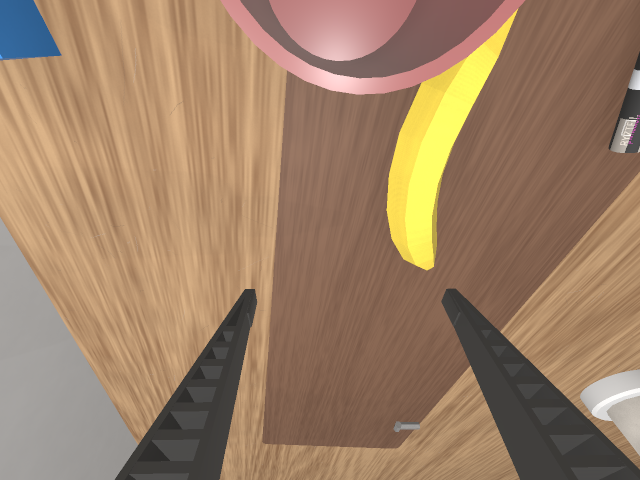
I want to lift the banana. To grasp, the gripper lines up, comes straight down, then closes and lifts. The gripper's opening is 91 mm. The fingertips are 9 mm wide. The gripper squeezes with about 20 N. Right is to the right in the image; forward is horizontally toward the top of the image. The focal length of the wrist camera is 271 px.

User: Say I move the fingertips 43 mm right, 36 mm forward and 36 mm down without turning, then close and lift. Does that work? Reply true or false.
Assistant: false
